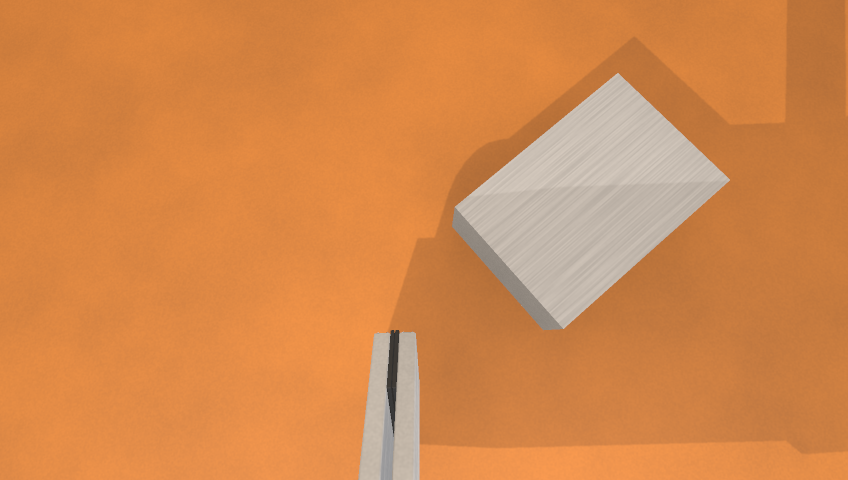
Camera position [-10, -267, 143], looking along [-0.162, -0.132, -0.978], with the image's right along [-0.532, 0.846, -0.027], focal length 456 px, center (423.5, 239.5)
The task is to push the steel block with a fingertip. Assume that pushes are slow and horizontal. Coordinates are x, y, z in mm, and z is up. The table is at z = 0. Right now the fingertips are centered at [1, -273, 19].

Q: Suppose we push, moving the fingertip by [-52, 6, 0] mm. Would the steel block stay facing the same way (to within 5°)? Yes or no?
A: No

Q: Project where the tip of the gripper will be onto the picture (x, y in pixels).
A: [516, 208]

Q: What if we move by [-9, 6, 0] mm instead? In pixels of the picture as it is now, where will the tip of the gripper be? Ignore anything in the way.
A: [436, 340]

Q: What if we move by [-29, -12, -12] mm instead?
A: [419, 252]

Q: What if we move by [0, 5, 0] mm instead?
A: [414, 368]

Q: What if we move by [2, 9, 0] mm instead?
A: [425, 383]
